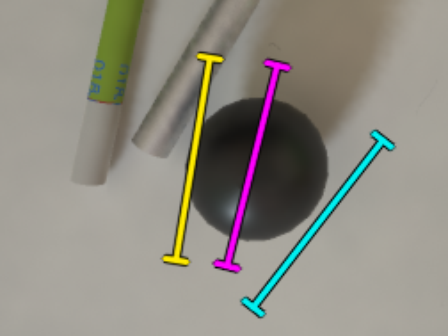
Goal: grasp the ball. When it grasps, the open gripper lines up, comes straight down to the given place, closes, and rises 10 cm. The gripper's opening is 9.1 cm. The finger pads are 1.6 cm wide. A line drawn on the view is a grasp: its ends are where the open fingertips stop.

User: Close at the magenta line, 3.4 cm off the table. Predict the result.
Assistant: It's held firmly, and lifts cleanly.
